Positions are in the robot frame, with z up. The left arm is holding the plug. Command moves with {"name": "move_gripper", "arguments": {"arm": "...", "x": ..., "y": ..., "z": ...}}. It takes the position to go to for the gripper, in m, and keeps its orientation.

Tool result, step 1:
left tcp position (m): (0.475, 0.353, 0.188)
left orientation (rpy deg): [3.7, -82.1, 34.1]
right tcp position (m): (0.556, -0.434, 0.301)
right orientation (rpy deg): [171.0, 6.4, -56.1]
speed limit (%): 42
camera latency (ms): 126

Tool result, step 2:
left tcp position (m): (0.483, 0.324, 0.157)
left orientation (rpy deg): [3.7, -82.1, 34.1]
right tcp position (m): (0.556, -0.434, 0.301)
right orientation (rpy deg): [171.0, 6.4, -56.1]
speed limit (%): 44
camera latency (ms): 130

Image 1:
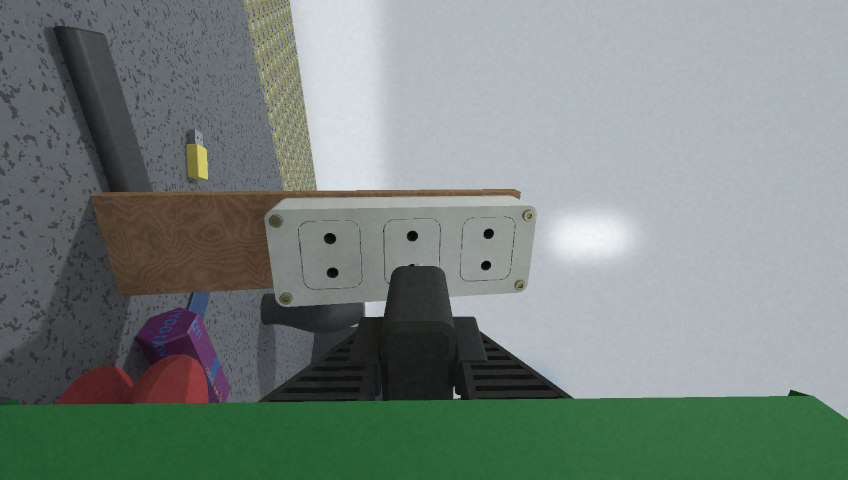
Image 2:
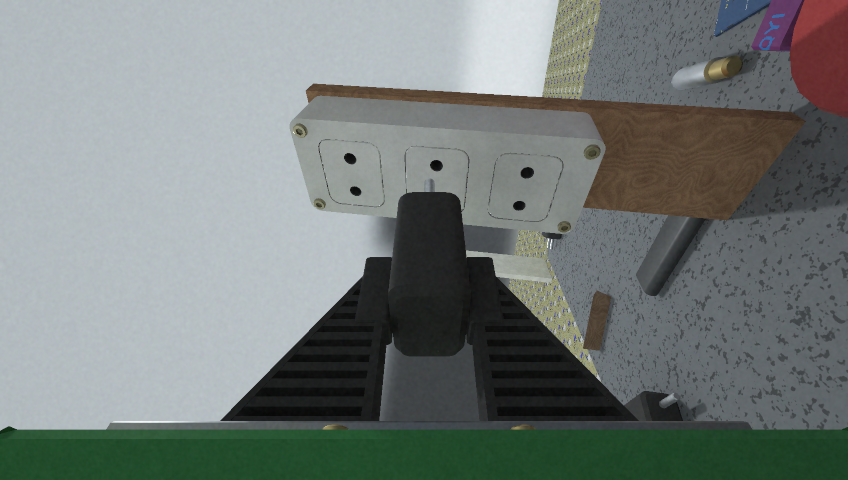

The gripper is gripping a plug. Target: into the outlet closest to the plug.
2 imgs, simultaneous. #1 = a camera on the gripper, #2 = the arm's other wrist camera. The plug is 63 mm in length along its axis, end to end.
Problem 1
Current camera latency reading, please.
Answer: 130 ms

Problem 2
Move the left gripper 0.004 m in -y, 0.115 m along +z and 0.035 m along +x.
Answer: {"name": "move_gripper", "arguments": {"arm": "left", "x": 0.518, "y": 0.320, "z": 0.272}}

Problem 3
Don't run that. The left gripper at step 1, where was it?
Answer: (0.475, 0.353, 0.188)

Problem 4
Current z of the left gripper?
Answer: 0.157
